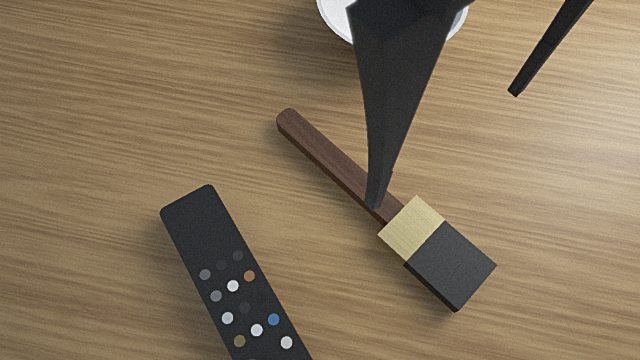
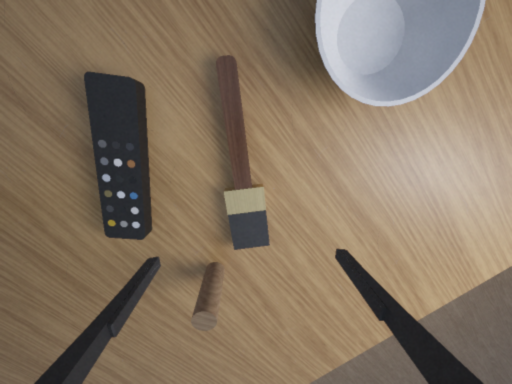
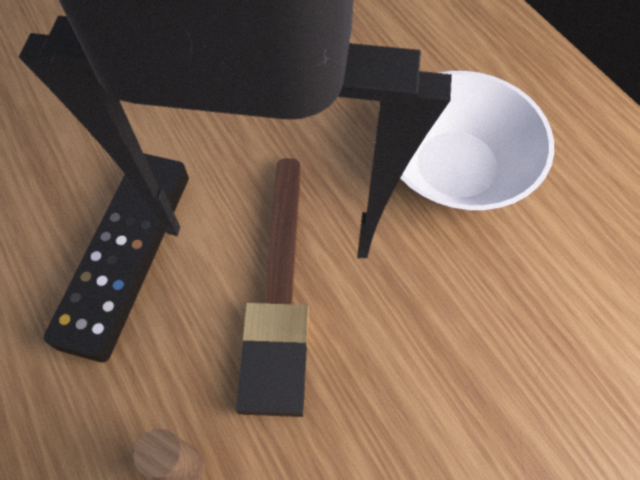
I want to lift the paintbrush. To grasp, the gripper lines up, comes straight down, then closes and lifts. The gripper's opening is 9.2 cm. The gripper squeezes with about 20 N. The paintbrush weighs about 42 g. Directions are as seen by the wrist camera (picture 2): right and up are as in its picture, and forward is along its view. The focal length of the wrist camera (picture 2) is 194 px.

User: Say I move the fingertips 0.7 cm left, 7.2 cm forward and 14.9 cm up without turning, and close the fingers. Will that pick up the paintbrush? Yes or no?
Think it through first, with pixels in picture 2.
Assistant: Open fingertips: (192, 64) and (295, 64)
Their height above the table: 0.4 cm
Way in: clear.
The fingers overlap it by 0.8 cm from their tips.
Width at the pads: 1.7 cm
Once gripped, the pads press on it head-on.
Weight: about 42 g
Center of mass: (243, 182), 10.9 cm horizontally from the middle of where it's gripped
The pads can hold that.
Answer: Yes
